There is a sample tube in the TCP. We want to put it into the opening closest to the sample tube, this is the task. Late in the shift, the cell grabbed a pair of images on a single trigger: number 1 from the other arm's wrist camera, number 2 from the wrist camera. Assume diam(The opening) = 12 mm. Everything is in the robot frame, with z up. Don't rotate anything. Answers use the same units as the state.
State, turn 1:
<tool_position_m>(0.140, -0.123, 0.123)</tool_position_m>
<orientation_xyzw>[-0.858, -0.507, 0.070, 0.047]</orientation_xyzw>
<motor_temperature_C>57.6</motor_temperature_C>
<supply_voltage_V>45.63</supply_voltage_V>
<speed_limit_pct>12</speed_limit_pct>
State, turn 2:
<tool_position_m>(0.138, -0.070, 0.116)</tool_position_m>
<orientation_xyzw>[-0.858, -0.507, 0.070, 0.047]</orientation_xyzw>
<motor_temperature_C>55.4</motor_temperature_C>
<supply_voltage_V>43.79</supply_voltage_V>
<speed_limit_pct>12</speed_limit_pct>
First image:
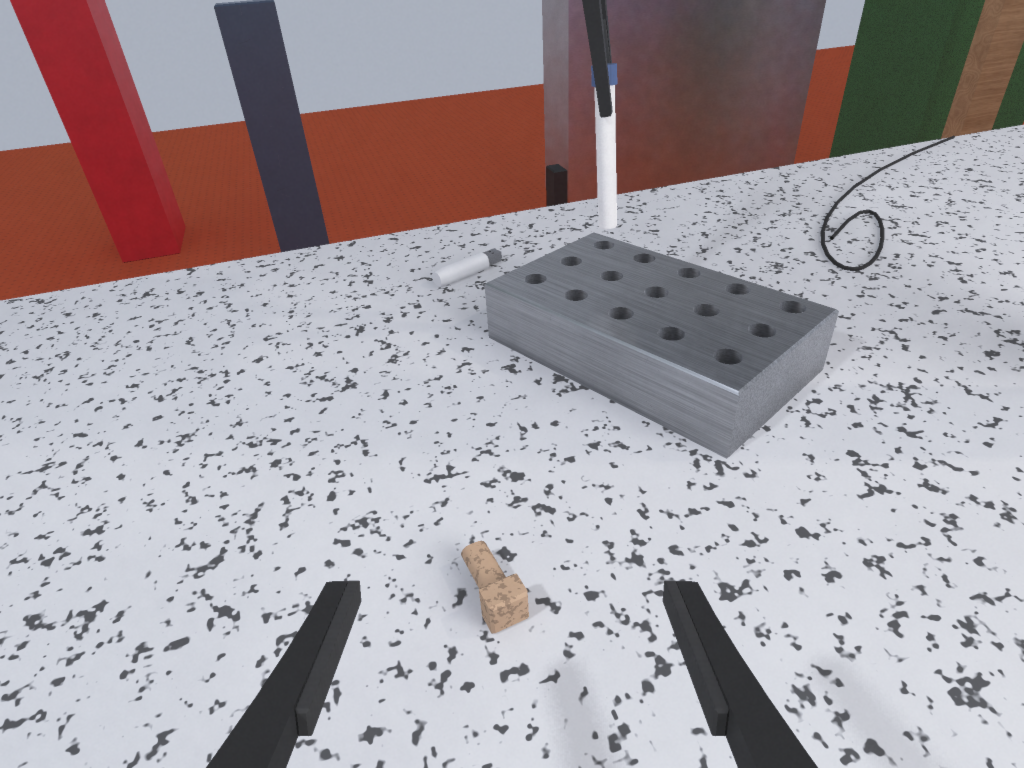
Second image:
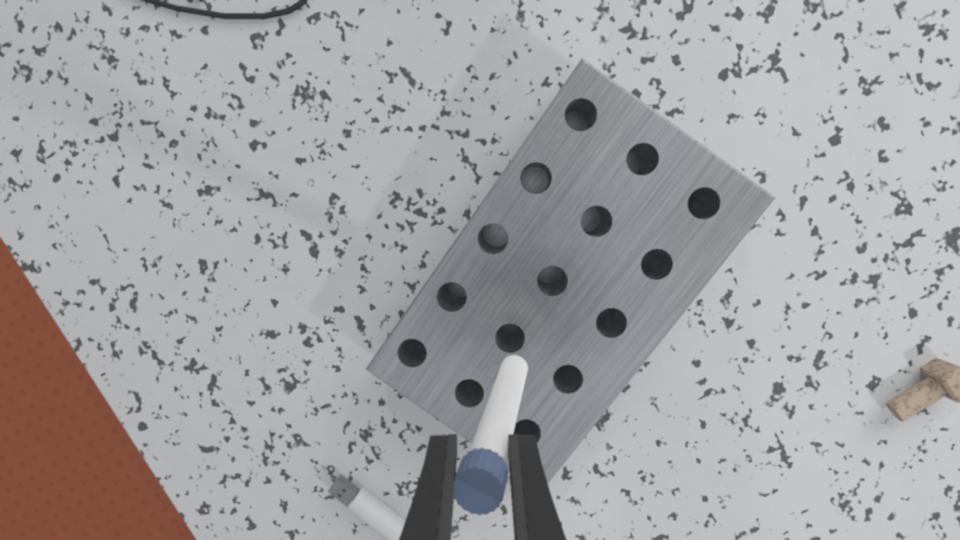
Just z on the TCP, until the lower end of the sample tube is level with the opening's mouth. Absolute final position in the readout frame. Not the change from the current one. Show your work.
Now at (0.138, -0.070, 0.116)
Move by (0.000, 0.000, -0.028)
x: 0.138 + 0.000 = 0.138
y: -0.070 + 0.000 = -0.070
z: 0.116 - 0.028 = 0.088
So: (0.138, -0.070, 0.088)
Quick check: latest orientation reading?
[-0.858, -0.507, 0.070, 0.047]
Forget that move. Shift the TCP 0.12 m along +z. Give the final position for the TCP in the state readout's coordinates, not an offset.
(0.138, -0.070, 0.236)
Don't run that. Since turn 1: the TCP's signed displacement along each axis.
(-0.002, 0.053, -0.007)
